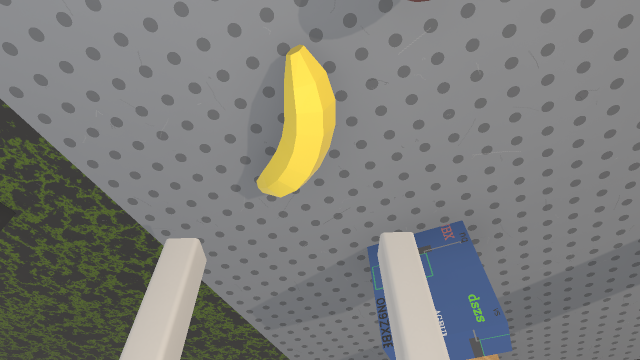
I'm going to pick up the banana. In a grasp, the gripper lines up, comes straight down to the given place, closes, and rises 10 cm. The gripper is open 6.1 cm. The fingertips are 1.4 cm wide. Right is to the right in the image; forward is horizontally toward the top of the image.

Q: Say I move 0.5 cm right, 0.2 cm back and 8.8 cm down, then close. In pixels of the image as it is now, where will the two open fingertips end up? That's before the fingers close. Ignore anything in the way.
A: (250, 122) and (364, 119)

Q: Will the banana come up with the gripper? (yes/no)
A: no

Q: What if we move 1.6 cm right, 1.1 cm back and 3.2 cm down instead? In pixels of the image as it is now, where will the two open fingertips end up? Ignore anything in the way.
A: (262, 208) and (402, 204)

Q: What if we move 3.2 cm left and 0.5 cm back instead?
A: (116, 260) and (288, 255)

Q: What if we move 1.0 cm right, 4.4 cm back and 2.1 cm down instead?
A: (254, 273) and (383, 269)

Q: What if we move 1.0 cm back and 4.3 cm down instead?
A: (229, 189) and (362, 185)

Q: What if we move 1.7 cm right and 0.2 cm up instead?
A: (251, 254) and (428, 249)

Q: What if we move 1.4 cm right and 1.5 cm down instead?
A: (250, 218) and (410, 213)

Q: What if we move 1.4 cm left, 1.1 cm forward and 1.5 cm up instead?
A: (136, 266) and (342, 260)
